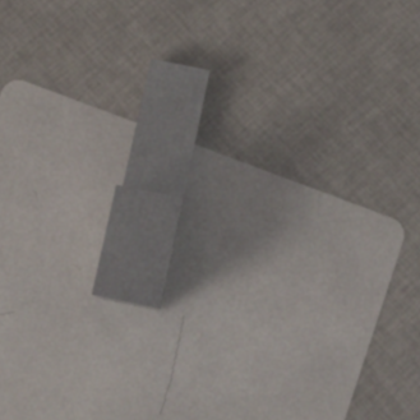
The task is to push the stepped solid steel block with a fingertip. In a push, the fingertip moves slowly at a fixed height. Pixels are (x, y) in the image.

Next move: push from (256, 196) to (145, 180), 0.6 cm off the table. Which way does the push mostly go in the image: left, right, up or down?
left

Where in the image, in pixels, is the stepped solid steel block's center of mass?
(146, 220)

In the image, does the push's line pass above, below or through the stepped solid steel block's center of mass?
Above it

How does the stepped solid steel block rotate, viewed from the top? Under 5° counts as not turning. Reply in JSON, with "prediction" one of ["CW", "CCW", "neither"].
{"prediction": "CCW"}
